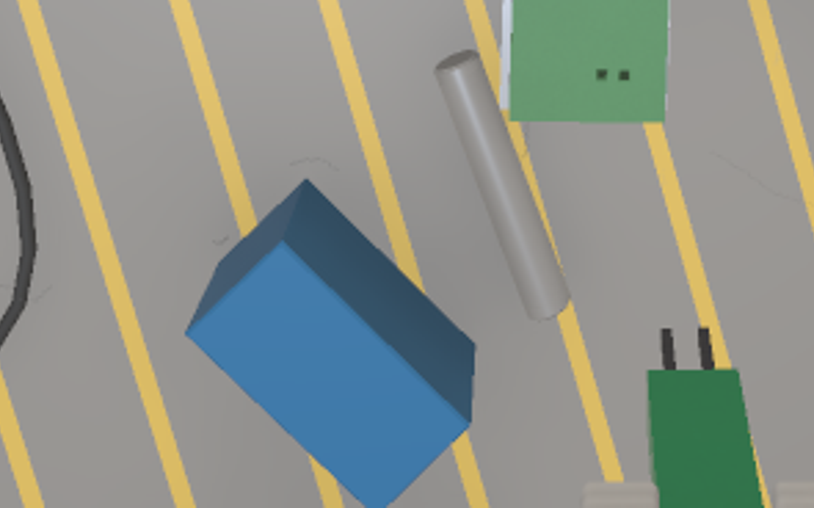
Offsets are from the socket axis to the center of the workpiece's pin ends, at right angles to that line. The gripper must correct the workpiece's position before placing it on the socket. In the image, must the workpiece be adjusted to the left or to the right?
To the left
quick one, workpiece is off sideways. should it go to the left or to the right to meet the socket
to the left
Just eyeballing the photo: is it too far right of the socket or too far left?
It's too far right.
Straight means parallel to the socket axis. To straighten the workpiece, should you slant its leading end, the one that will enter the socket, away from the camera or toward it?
away
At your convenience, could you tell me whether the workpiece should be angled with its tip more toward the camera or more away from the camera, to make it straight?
Away
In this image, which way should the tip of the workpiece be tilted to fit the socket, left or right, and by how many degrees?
Left, 4 degrees
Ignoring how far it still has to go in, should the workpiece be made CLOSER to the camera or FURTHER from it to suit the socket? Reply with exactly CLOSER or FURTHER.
FURTHER
